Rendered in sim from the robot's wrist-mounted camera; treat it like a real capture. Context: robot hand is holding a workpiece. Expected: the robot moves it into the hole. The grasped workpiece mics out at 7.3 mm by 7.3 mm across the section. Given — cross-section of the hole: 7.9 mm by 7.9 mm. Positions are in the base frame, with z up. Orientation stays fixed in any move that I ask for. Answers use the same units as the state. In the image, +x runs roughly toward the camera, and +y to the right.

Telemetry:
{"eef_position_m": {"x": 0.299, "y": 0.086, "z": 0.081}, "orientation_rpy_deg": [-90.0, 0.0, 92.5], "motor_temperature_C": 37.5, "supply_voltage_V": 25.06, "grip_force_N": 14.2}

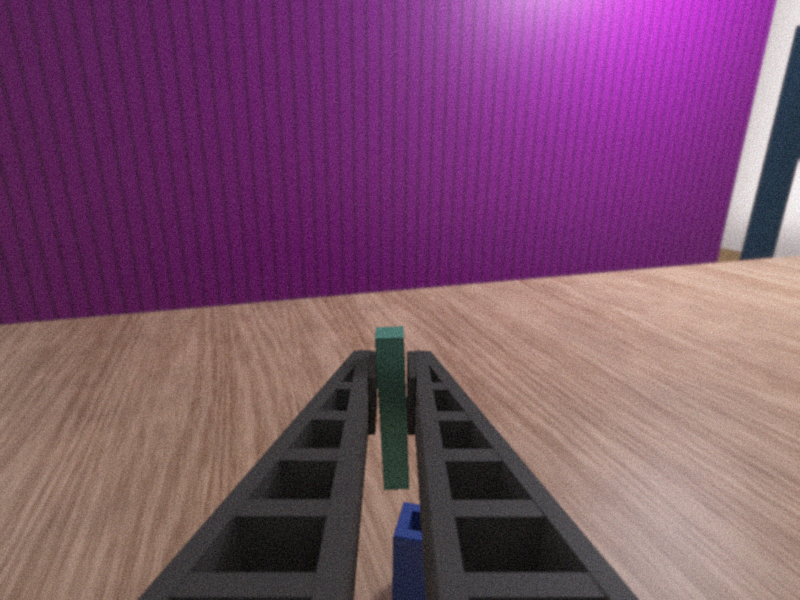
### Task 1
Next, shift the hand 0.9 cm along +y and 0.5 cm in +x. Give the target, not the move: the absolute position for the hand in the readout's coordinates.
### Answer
{"x": 0.304, "y": 0.095, "z": 0.081}
